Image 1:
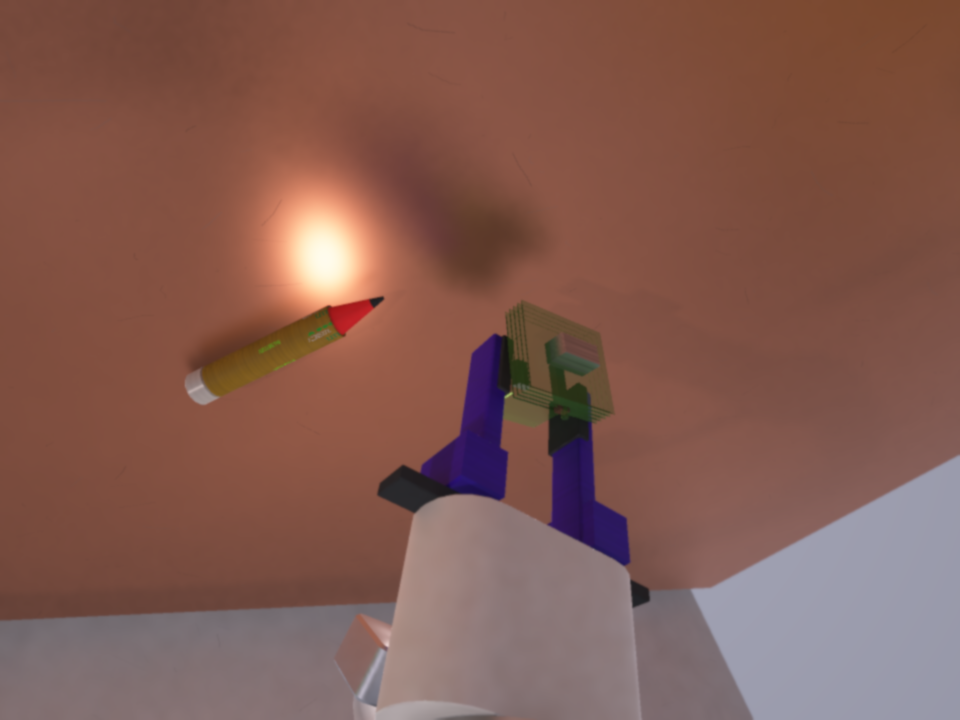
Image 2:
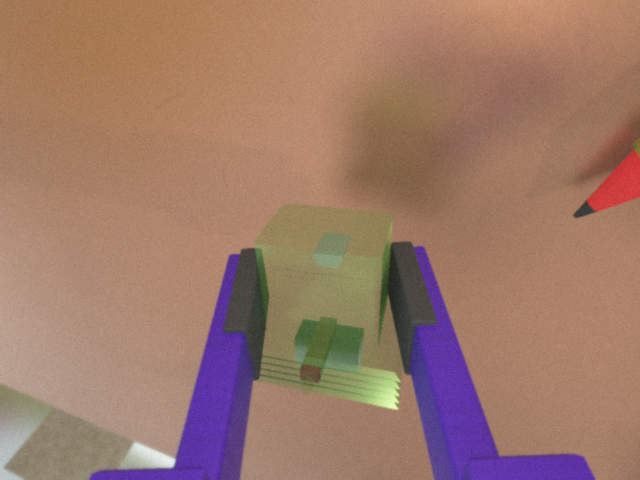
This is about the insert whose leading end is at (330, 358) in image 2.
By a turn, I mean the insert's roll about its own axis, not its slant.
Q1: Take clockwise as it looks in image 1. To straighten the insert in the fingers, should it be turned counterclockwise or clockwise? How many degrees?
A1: 15 deg clockwise
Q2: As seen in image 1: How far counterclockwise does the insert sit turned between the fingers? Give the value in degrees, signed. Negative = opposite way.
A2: 15
